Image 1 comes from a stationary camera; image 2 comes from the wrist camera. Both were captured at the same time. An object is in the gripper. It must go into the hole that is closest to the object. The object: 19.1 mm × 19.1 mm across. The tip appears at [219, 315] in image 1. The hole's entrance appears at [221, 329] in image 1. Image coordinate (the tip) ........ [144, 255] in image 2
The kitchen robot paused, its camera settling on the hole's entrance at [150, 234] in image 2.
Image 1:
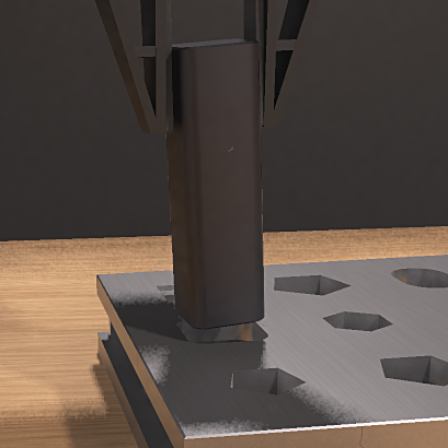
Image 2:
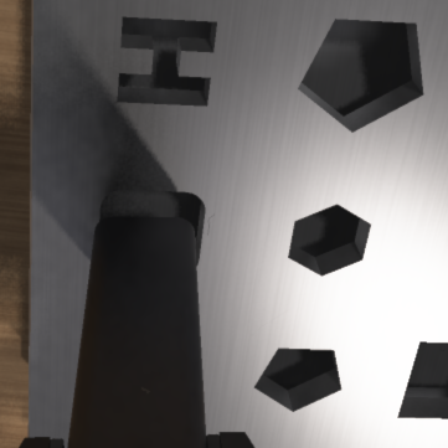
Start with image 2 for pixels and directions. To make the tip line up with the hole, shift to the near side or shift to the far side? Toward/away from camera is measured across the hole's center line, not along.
Near side
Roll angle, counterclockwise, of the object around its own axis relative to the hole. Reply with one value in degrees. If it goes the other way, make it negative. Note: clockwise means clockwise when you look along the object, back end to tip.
+5
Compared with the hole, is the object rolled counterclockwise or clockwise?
Counterclockwise
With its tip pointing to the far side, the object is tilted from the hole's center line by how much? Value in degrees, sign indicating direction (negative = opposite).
0
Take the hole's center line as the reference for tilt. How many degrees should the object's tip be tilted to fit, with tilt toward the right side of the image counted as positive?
-3°
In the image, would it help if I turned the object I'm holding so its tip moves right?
No
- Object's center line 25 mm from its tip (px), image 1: [215, 218]
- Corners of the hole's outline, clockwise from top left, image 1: [173, 320], [249, 315], [273, 339], [191, 344]
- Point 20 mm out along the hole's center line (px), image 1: [222, 253]
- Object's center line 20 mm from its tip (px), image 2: [142, 328]
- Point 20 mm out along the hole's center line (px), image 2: [155, 301]
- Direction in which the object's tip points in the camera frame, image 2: [0.02, -0.47, 0.88]
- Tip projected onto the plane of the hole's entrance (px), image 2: [144, 241]
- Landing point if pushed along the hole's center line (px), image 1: [218, 332]
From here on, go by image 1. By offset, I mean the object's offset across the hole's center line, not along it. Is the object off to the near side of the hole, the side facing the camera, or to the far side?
near
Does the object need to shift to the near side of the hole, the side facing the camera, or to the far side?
far
